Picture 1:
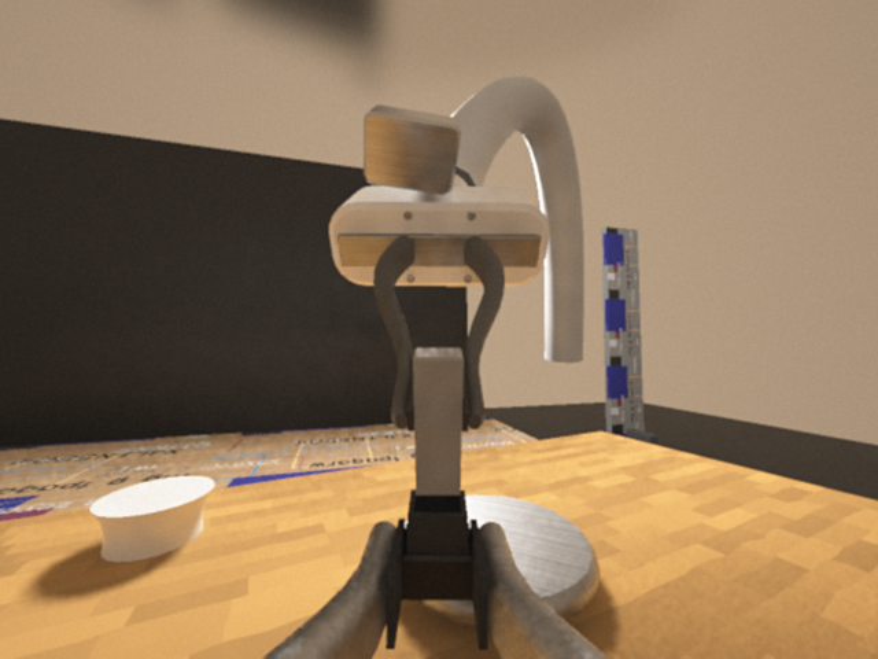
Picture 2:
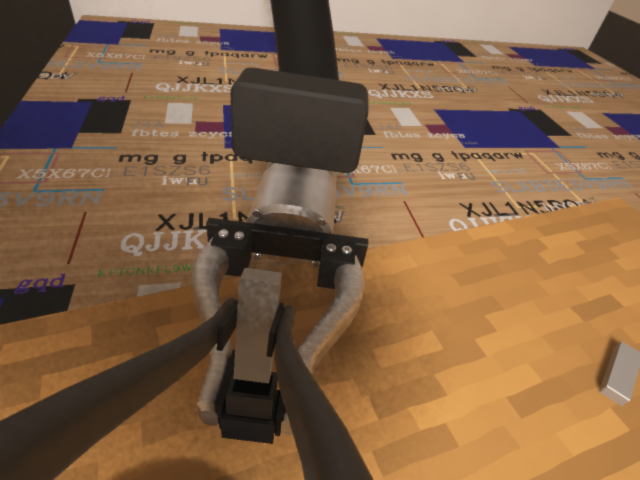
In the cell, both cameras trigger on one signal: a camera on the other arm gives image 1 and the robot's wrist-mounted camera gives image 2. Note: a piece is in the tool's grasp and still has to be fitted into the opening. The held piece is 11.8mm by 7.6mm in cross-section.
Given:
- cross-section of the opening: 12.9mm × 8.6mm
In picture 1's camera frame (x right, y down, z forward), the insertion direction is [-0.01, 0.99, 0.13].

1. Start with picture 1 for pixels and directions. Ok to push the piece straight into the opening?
Not yet. Swing the piece's tail end 8° further from the camera, pivoting on its tip. Then push it straight in.
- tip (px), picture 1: [438, 486]
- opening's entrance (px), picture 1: [437, 502]
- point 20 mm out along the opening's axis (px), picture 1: [438, 433]
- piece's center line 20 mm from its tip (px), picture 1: [438, 421]
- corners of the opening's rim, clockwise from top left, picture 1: [415, 492], [460, 493], [462, 512], [413, 512]
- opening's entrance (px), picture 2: [253, 383]
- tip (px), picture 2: [253, 374]
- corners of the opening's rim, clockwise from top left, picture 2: [237, 370], [273, 375], [269, 396], [231, 391]
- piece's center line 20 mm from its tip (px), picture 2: [257, 326]
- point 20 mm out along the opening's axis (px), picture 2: [254, 343]
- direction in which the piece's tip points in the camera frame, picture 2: [-0.13, 0.90, 0.40]
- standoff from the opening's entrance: 0.47 cm
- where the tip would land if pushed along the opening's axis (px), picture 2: [252, 383]
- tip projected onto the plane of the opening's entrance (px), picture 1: [438, 502]
